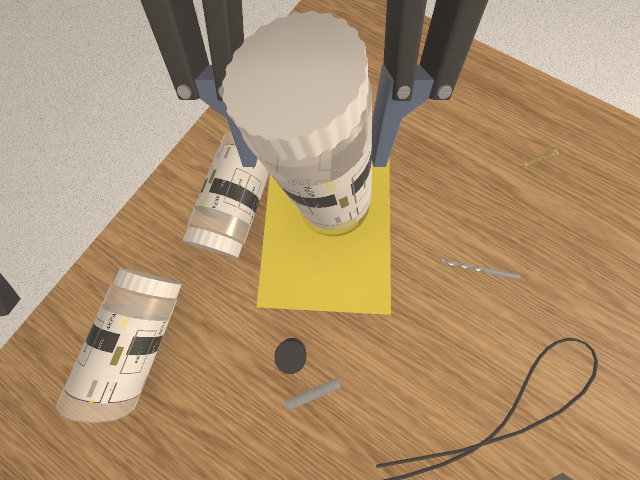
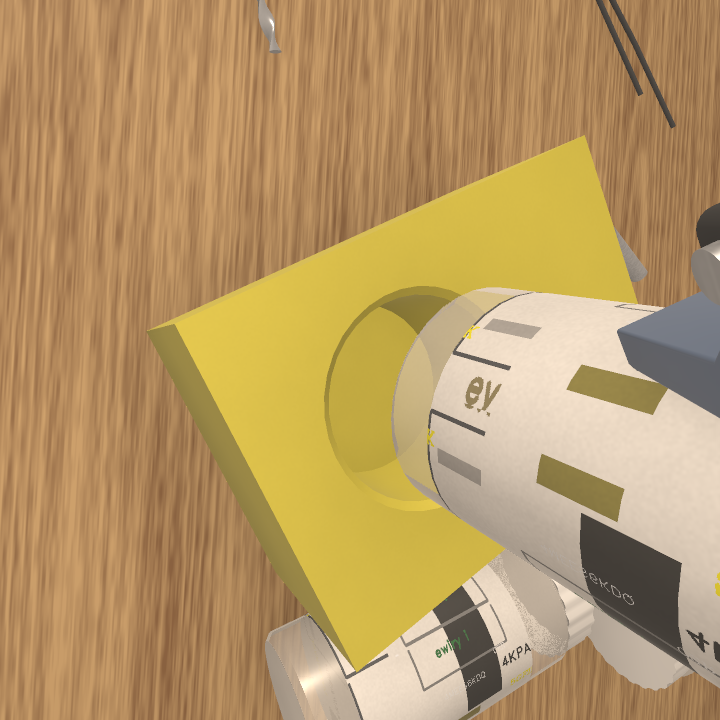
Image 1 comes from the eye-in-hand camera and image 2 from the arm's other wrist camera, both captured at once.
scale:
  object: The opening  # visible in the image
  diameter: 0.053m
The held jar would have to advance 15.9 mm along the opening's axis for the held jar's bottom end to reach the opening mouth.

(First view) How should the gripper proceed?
Tilt the held jar's tail end 11.6° right and 2.5° to the far side, pivoting on its leading end. Shift the held jar 3.2 mm to the far side. Then slide it straight in.
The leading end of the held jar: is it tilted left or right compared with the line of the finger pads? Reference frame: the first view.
Right
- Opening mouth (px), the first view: (332, 199)
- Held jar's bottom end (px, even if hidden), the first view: (334, 195)
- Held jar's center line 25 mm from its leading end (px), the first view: (328, 180)
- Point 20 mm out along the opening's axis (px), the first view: (334, 189)
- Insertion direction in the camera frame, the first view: [0.00, 0.22, 0.97]
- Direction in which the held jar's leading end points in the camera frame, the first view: [0.21, 0.22, 0.95]
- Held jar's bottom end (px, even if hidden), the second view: (476, 396)
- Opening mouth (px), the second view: (428, 398)
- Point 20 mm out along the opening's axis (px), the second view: (478, 406)
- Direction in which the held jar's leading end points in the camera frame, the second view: [-0.52, -0.20, 0.83]
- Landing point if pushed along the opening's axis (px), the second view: (437, 391)
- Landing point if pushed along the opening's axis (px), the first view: (332, 204)
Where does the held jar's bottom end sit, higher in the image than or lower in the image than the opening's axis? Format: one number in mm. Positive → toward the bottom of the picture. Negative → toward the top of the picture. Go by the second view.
-2.2
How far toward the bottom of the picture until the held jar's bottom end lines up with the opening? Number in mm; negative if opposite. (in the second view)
2.2
